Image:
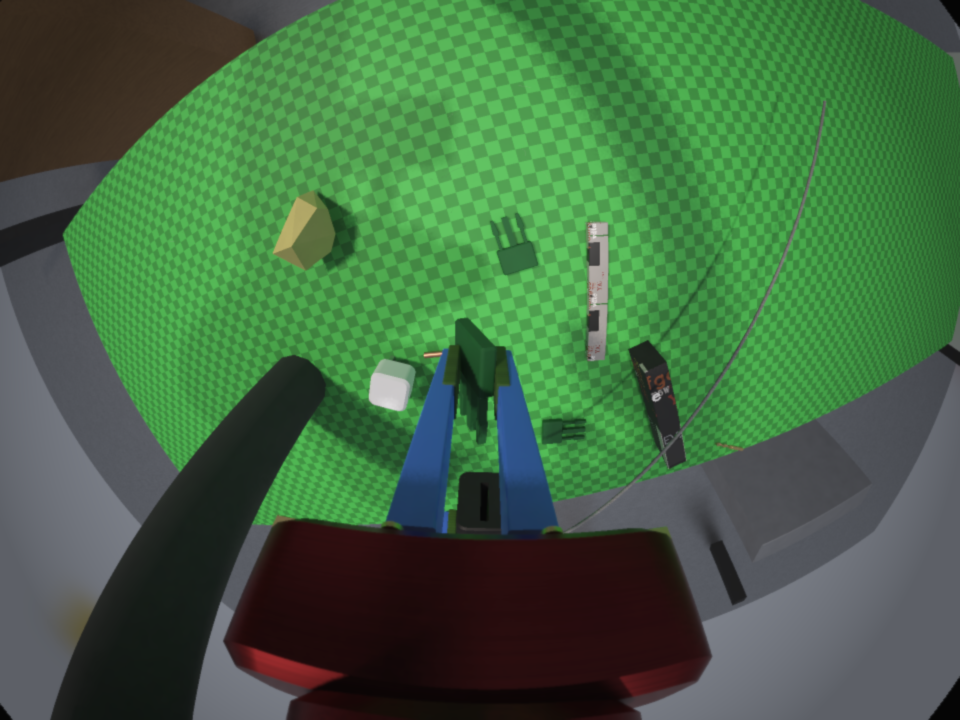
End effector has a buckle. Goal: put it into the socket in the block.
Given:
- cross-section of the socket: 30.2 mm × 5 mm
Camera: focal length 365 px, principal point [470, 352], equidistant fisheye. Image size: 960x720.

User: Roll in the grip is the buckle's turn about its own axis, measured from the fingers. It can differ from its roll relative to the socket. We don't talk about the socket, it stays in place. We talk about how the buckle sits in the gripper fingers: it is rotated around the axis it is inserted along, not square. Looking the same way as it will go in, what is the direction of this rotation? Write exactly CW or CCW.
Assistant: CCW
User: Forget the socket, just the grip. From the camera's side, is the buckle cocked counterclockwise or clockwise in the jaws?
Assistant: counterclockwise
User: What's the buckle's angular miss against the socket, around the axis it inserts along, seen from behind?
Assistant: 21.9 degrees counterclockwise
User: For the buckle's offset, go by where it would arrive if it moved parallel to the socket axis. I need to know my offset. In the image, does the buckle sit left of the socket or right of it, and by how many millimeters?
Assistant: Left of it, 8 mm
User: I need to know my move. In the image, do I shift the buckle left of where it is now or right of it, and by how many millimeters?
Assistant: Right of it, 8 mm
